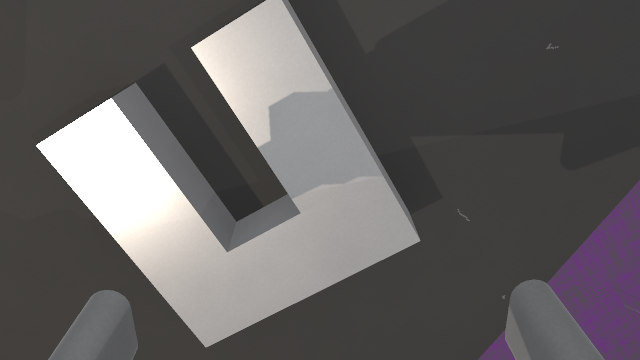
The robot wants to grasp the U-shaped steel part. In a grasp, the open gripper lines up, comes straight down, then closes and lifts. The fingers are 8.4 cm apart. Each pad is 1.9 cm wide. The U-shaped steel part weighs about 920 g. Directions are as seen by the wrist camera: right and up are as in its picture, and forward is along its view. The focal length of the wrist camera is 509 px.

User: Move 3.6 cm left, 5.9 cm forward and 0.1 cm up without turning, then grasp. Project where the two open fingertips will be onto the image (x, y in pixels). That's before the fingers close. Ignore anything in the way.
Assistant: [93, 271] and [337, 265]

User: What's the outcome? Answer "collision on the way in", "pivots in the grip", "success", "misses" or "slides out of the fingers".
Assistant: collision on the way in
